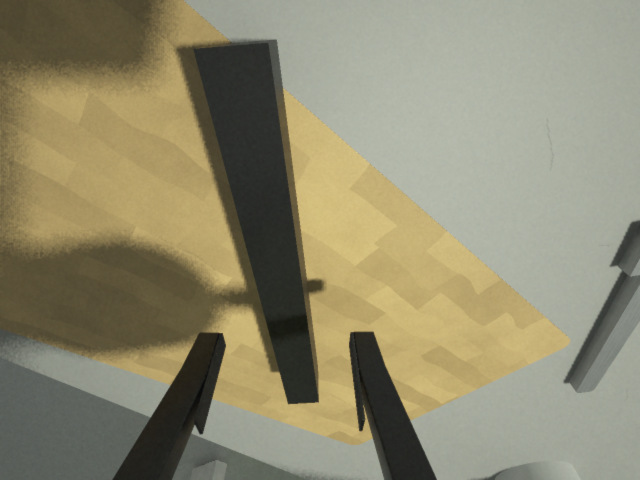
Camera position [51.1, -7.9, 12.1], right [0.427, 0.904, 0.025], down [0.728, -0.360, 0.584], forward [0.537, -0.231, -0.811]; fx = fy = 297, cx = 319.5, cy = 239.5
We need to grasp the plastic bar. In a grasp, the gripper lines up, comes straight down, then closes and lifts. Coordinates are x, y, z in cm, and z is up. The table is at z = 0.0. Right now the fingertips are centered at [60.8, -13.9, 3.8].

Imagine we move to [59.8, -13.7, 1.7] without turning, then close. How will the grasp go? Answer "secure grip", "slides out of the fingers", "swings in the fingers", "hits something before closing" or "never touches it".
secure grip

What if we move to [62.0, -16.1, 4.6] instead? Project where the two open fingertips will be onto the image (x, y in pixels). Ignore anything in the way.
[195, 381] and [316, 380]

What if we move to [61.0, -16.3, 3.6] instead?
[185, 352] and [304, 351]

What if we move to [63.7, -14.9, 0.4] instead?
[252, 321] and [345, 320]

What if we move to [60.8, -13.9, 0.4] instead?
[239, 286] and [343, 285]

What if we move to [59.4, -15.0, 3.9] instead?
[183, 330] and [314, 329]

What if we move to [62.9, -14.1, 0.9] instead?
[255, 315] and [354, 315]

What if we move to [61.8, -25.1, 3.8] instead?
[66, 406] and [169, 404]

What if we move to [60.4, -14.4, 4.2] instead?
[206, 345] and [336, 343]
